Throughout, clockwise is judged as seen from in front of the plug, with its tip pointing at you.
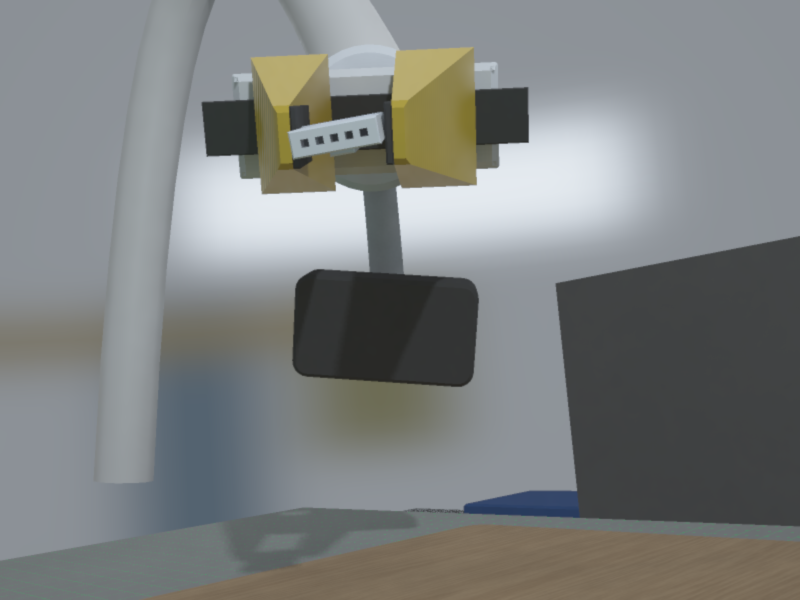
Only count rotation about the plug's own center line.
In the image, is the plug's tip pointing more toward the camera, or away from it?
Toward

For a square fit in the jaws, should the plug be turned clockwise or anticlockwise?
Clockwise
